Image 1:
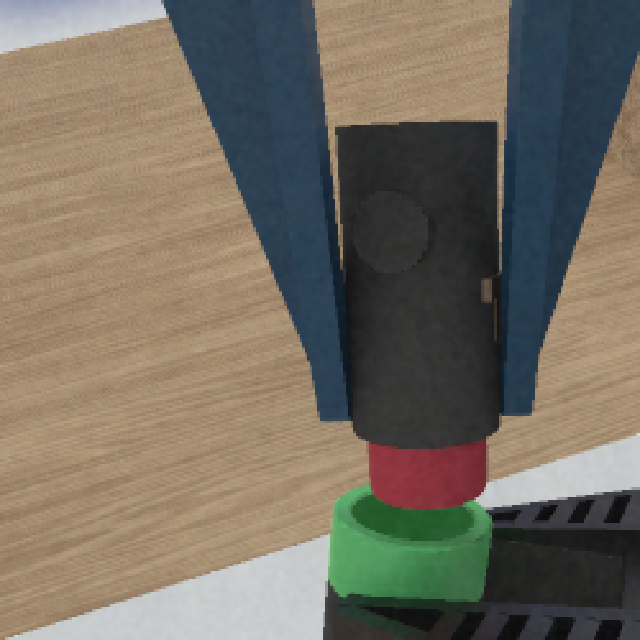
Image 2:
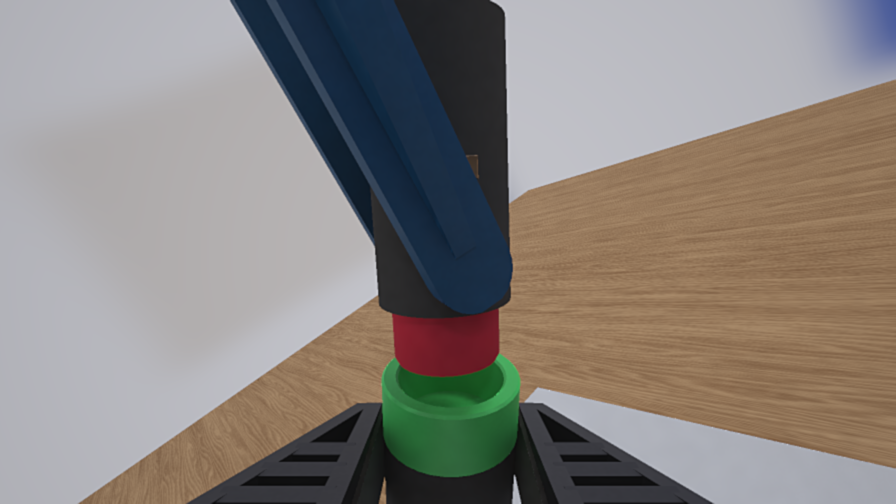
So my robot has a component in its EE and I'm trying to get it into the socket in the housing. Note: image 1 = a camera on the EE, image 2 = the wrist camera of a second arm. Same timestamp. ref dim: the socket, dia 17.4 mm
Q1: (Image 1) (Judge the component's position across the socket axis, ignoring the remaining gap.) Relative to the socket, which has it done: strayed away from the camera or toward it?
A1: toward
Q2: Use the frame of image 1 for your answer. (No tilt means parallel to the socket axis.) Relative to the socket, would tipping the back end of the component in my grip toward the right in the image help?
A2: Yes
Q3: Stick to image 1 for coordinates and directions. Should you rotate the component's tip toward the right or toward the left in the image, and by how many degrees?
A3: Toward the left, 8°
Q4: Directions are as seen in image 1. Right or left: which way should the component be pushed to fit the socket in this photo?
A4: It should be pushed to the left.
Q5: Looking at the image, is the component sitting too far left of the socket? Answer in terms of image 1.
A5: No
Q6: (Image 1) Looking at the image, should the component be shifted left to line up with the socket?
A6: Yes
